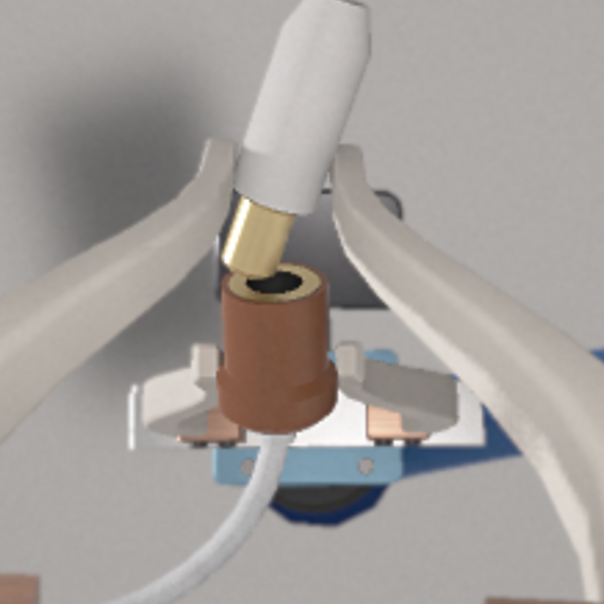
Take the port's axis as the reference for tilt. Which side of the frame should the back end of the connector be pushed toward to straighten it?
Left

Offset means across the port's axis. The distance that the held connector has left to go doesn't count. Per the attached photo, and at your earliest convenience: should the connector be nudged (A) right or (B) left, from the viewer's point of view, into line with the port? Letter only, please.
A

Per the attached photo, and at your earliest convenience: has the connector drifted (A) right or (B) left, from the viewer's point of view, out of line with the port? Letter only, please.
B
